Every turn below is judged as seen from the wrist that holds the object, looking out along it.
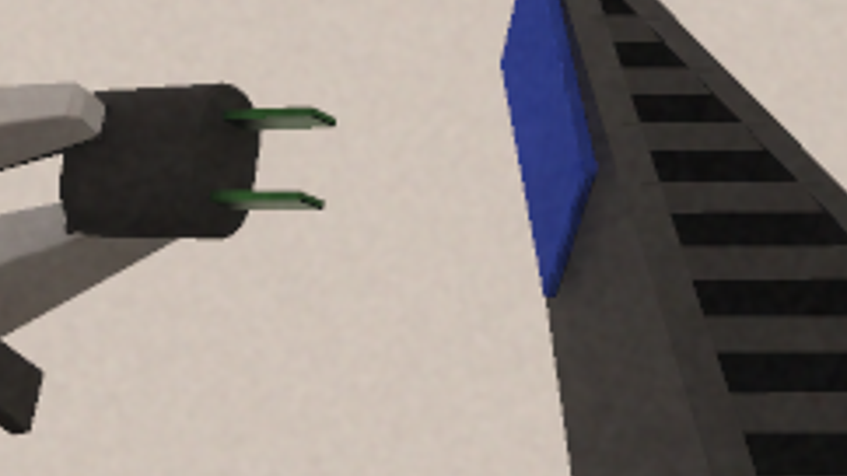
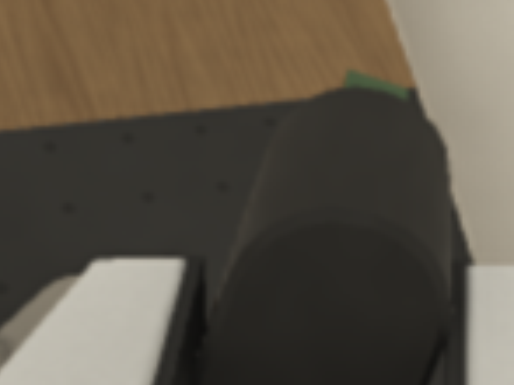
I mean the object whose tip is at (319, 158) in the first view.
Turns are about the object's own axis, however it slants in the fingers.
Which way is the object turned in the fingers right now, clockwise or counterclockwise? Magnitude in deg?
Clockwise, 18°
